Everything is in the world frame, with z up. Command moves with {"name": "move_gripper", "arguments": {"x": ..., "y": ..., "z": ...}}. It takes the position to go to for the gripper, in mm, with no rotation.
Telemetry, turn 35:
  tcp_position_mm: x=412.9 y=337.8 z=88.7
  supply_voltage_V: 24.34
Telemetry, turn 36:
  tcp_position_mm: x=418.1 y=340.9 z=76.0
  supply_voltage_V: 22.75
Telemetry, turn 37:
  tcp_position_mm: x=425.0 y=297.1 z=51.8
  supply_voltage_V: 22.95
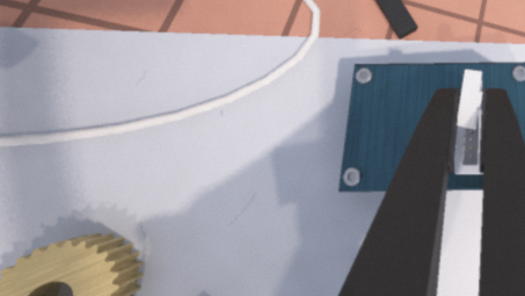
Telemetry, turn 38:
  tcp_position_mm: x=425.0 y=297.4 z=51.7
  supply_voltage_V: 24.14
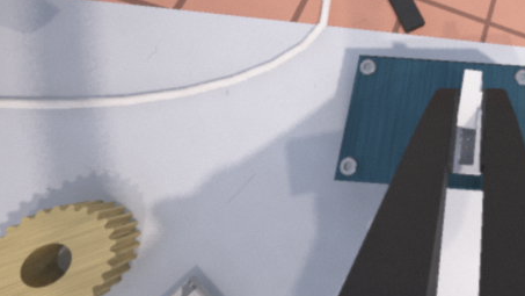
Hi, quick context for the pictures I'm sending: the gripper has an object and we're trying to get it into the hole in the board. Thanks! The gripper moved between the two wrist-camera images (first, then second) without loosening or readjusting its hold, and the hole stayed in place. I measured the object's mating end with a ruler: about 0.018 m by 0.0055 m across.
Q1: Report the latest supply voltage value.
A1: 24.14 V
